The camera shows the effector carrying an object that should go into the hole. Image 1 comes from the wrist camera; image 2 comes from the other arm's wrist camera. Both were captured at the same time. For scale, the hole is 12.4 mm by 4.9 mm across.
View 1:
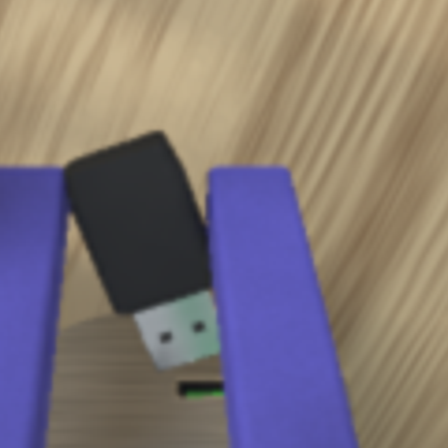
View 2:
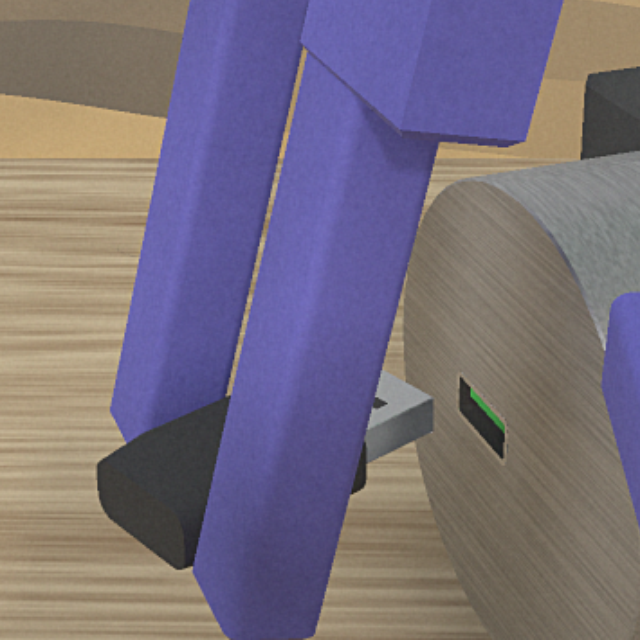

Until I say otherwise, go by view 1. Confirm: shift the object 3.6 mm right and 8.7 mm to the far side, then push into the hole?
Not yet. Swing the object's rear end 20 degrees right, pivoting on its tip. Then make that move, and slide it straight in.
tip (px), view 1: (193, 353)
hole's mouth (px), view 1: (213, 388)
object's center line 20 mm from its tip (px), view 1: (150, 246)
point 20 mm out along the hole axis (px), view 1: (218, 288)
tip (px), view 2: (398, 393)
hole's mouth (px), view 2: (481, 417)
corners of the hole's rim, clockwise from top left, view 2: (460, 375), (505, 425), (503, 461), (458, 410)
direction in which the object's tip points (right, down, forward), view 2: [0.77, -0.28, 0.57]
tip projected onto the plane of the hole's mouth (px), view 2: (500, 373)
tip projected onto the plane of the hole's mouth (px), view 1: (190, 417)

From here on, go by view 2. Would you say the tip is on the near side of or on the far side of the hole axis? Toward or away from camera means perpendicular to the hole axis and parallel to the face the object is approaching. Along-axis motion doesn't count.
near side

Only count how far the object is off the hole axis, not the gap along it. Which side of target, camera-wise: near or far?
Near.

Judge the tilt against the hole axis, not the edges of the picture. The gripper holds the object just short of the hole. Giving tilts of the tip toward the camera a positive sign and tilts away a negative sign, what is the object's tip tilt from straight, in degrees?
-16°

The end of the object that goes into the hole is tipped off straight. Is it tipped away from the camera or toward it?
away
